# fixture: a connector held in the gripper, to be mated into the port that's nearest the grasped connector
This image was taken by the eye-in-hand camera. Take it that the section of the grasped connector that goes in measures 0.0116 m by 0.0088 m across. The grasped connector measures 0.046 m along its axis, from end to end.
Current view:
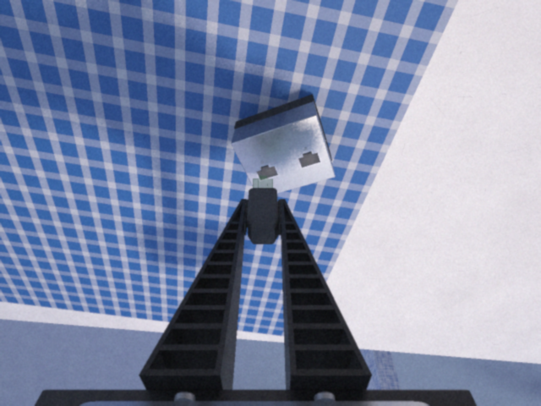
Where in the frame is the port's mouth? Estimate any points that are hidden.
(267, 173)

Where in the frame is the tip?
(262, 182)

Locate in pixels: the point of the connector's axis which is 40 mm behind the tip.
(263, 228)

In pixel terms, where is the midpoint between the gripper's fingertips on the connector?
(263, 204)

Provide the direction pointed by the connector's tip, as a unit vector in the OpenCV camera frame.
[-0.02, -0.61, 0.79]

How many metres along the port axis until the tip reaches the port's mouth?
0.0174 m

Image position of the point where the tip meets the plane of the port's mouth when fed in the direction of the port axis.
(264, 167)

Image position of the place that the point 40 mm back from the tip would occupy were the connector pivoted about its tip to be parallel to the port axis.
(258, 229)

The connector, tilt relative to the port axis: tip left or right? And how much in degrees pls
Left, 3 degrees

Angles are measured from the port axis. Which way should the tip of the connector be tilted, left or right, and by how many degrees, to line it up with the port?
Right, 3 degrees

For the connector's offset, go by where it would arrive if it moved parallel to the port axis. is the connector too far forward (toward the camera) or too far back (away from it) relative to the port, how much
too far forward, 4.3 mm

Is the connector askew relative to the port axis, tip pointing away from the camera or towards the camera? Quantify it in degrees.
Away, 1 degree

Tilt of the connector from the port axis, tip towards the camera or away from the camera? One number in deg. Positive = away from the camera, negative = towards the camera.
1

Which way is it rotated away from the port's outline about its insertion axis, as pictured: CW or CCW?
CW

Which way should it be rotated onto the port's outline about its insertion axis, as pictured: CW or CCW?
CCW
